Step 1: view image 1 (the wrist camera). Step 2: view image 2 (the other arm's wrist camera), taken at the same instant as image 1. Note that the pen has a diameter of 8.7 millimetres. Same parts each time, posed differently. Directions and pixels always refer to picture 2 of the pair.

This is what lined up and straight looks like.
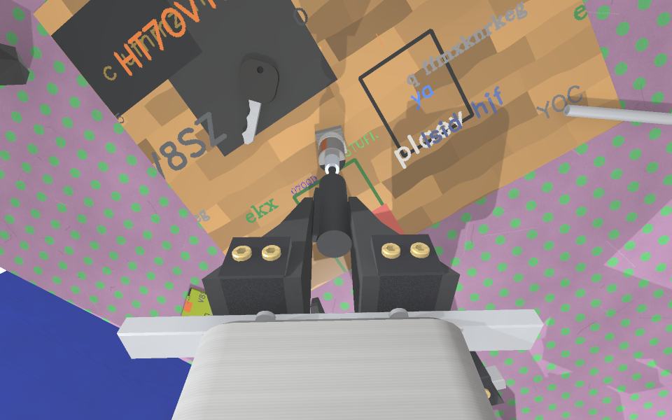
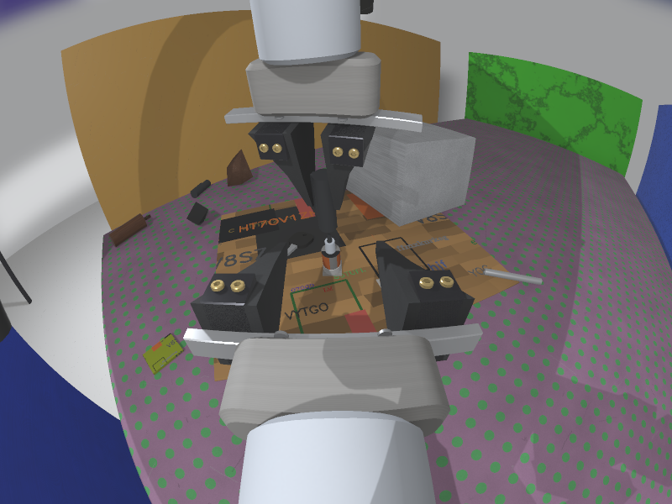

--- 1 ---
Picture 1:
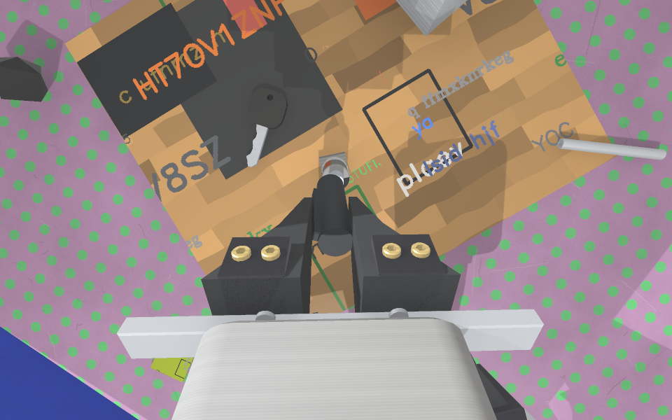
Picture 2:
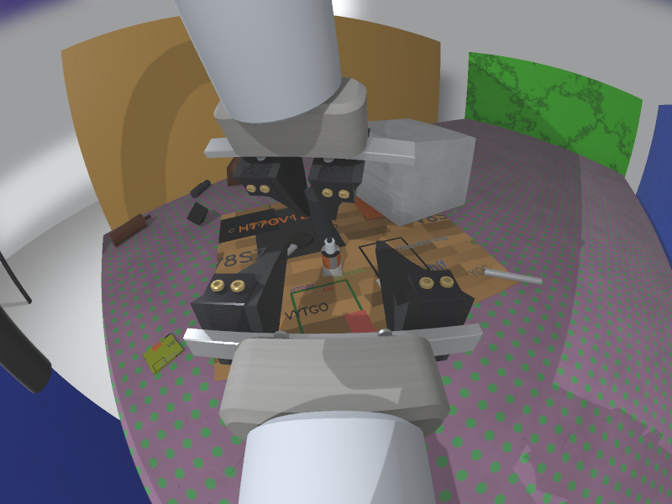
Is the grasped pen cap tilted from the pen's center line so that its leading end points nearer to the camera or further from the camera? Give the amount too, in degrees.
Further, 13.0°
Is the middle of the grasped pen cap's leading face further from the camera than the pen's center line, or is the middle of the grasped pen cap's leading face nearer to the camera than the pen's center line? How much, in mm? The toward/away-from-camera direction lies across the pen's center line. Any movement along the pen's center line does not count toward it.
Further, 1.9 mm
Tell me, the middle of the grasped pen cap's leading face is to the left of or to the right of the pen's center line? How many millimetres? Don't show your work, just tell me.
Left, 3.2 mm
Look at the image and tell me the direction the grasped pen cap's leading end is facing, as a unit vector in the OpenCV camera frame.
[0.06, 0.41, 0.91]
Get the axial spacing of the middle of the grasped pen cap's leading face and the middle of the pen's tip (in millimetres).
3.7 mm

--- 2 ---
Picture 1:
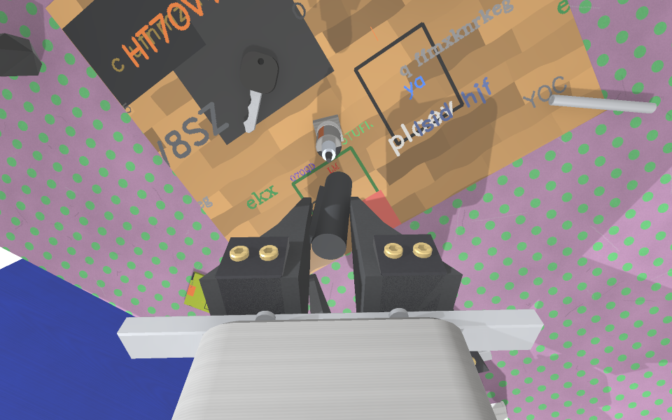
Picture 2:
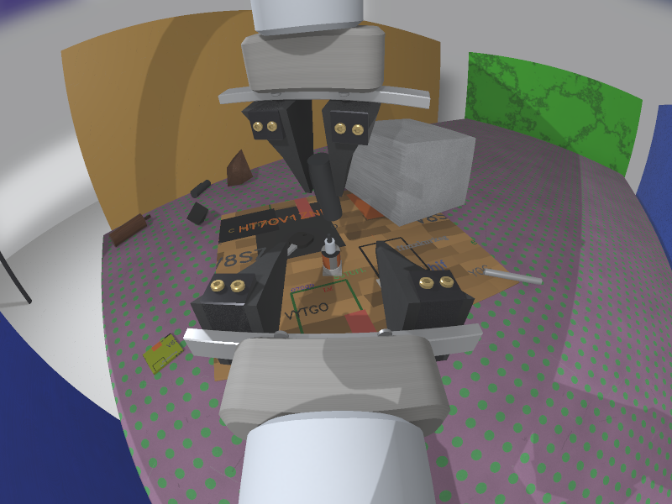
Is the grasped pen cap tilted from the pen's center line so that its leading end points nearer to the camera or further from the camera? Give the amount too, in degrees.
Further, 0.9°
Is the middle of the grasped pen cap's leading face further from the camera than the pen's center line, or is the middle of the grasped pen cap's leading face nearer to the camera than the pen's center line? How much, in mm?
Nearer, 2.9 mm
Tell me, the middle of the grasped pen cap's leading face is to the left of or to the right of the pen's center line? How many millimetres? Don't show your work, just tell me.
Right, 4.2 mm
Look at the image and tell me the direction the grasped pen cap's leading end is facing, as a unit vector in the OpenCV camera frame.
[0.17, 0.58, 0.80]
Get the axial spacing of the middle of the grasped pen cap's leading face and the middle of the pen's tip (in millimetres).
24.0 mm

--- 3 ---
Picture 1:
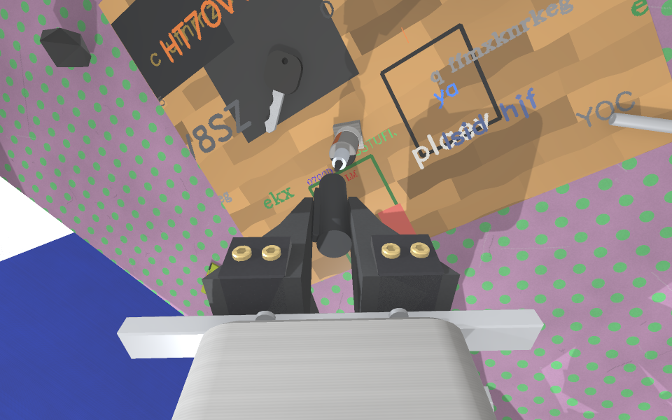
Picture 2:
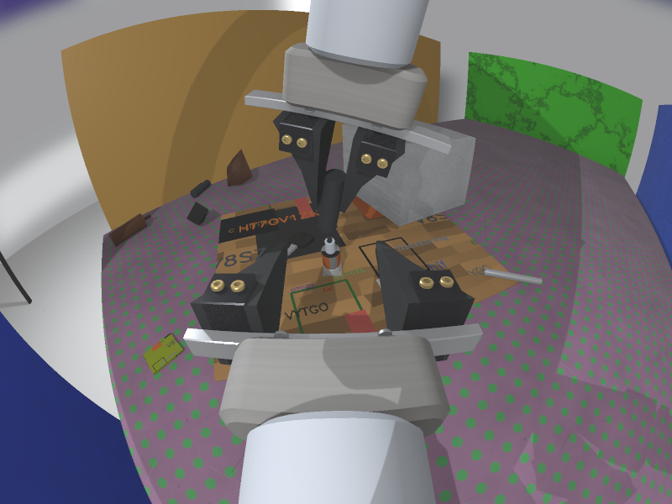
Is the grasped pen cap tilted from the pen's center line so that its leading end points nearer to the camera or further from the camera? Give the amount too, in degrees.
Further, 3.0°
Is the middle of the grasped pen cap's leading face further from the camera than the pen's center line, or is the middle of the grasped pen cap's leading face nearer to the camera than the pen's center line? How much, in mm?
Nearer, 2.3 mm
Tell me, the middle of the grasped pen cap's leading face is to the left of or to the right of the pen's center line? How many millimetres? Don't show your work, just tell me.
Left, 0.8 mm
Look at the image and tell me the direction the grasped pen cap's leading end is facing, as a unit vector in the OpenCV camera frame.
[-0.14, 0.58, 0.80]
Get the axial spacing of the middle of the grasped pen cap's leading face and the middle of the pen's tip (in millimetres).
12.0 mm

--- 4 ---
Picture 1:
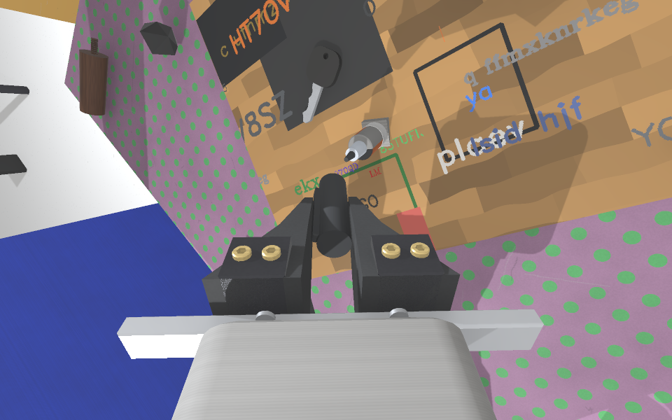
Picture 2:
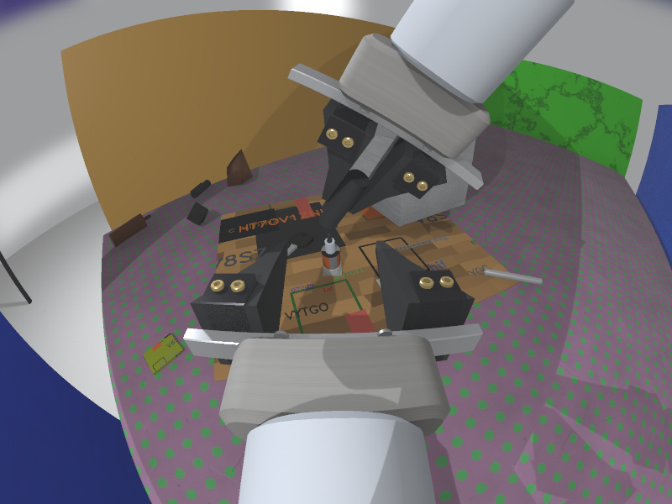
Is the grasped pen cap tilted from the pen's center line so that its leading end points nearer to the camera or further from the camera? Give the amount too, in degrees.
Further, 10.7°
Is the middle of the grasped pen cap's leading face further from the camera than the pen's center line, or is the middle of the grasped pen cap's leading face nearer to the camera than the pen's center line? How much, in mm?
Nearer, 5.8 mm
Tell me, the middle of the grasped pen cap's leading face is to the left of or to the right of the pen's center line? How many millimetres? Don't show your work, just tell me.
Right, 0.1 mm
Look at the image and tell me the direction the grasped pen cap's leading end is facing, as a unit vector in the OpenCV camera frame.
[-0.40, 0.45, 0.80]
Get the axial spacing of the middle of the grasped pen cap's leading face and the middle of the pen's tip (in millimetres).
20.2 mm
